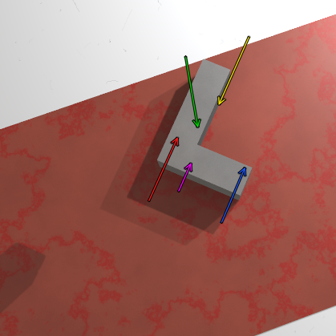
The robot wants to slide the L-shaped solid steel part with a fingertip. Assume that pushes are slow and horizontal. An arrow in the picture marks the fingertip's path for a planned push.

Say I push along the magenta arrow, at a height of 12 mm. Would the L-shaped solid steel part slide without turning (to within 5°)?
Yes.
